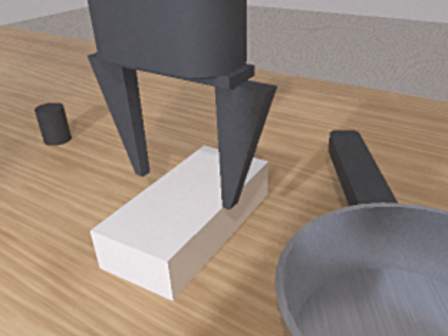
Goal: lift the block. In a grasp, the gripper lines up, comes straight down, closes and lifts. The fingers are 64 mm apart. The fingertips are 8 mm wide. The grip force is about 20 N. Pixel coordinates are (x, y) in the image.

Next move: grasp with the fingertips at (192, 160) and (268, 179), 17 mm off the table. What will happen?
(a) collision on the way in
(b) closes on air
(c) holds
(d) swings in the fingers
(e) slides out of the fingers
c
